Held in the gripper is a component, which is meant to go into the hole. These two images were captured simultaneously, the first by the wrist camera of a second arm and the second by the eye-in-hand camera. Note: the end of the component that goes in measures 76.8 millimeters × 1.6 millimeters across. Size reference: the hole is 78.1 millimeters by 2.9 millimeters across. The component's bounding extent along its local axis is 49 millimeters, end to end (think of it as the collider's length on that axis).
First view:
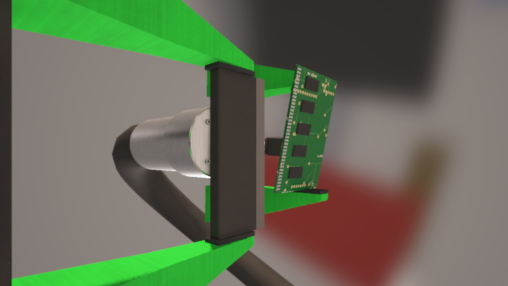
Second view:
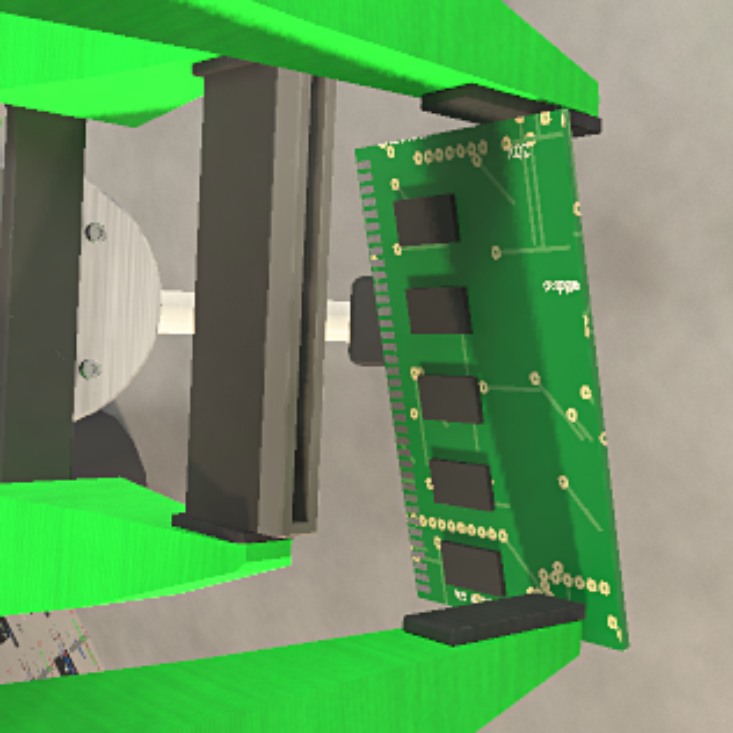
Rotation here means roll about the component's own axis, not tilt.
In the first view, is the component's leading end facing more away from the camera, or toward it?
Toward
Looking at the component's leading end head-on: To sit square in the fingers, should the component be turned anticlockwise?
Yes
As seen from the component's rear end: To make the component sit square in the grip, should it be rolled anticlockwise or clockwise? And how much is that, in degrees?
12° clockwise
